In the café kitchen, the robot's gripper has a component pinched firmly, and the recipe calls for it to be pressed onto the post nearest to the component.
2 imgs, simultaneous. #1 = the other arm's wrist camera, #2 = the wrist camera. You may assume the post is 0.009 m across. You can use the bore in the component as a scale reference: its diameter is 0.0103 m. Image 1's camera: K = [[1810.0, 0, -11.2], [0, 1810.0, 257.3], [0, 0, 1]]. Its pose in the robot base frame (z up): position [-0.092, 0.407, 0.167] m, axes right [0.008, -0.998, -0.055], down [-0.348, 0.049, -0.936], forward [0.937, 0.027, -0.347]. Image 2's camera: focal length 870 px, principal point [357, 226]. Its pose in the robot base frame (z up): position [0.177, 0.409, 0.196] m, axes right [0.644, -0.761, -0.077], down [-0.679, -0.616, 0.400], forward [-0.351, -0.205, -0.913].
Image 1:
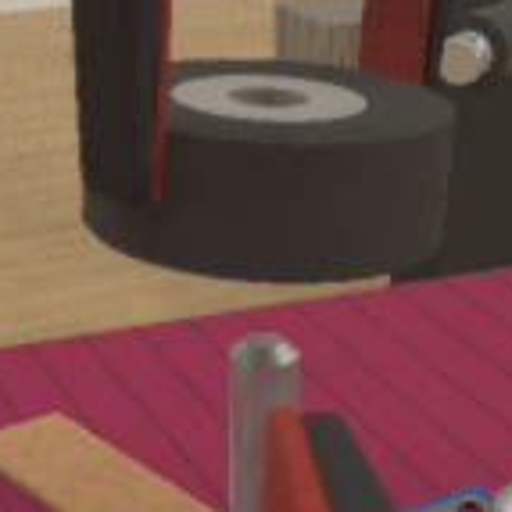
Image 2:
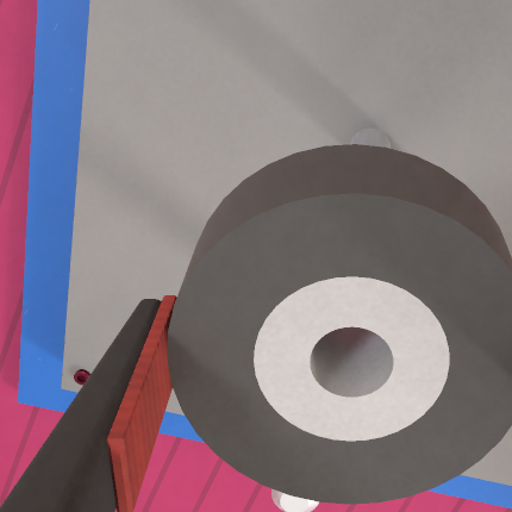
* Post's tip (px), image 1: [263, 339]
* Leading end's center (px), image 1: [258, 227]
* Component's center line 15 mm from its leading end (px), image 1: [267, 113]
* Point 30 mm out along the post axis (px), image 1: [262, 115]
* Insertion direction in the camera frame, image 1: [0.06, 0.94, 0.35]
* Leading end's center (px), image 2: [351, 294]
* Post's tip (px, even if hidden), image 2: [346, 265]
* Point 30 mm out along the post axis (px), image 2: [325, 370]
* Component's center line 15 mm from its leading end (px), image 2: [351, 353]
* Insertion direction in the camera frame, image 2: [0.08, -0.40, 0.91]
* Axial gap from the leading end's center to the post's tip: 14 mm
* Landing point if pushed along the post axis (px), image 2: [359, 251]
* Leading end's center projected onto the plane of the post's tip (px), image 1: [259, 330]

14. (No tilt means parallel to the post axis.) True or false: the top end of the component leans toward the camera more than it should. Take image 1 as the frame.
False

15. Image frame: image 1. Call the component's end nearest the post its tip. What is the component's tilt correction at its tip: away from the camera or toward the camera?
The tip needs 2° away from the camera.

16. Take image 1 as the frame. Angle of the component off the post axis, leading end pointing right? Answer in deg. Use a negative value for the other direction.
-4

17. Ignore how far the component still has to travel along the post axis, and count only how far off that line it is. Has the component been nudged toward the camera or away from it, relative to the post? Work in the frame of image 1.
Away from it
